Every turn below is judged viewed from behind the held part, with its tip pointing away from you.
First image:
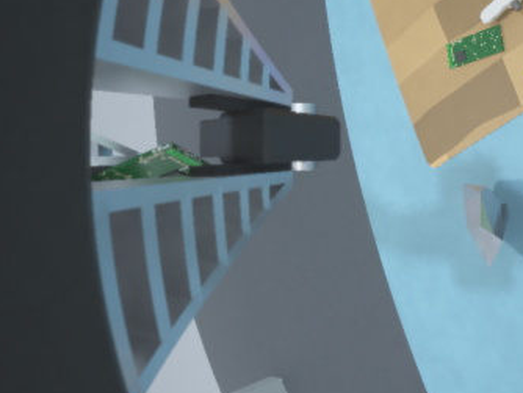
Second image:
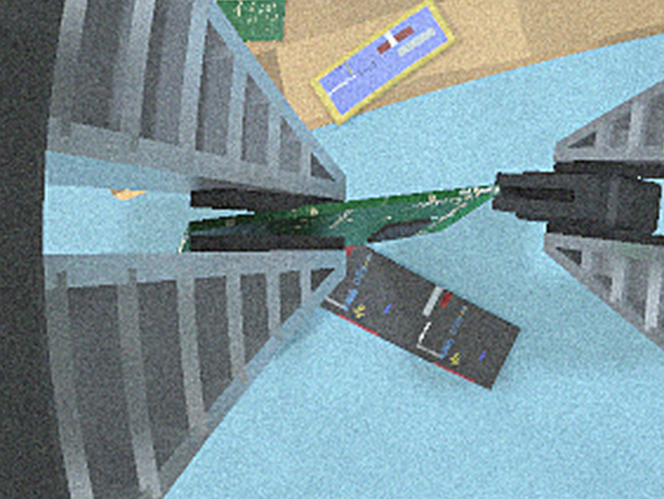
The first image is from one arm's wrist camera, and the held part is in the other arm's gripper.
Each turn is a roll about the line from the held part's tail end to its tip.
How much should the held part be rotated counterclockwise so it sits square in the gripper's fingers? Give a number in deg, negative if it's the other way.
-16.7
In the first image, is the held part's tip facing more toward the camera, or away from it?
toward
